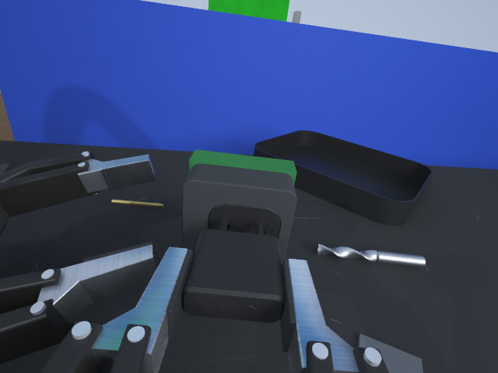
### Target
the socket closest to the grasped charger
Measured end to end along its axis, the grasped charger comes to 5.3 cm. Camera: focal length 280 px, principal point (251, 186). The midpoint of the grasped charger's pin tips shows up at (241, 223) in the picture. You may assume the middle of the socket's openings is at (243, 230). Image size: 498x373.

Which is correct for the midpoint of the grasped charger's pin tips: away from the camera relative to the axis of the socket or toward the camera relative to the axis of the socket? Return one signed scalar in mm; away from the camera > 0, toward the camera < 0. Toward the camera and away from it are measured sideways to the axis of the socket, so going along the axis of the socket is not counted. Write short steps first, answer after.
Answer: Tip at (241, 223), socket at (243, 230)
Gap along the axis ≈ 3.9 mm
Pushed straight in, it lands at (241, 219)
Its miss has a component of 10.8 px toward the camera
Scale that way ≈ 1.5 px/mm
Offset = 10.8 / 1.5 = 7.2 mm
=> -7.2
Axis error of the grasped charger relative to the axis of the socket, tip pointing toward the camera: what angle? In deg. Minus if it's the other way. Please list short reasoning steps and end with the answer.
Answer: If it were straight, the grasped charger would be seen about 35° from end-on
It's seen about 35° from end-on
Its rear end leans 35 - 35 = 0°
=> 0
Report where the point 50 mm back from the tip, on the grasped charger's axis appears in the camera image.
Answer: (233, 300)
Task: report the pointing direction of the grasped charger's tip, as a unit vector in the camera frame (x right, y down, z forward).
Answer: [0.03, -0.46, 0.89]
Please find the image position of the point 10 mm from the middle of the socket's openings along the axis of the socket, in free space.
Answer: (242, 241)
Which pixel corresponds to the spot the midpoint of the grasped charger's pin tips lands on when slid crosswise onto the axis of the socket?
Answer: (243, 234)
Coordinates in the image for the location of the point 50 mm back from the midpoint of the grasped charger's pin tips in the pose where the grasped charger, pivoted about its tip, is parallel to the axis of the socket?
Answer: (233, 300)
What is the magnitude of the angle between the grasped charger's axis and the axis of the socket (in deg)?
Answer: 0 deg
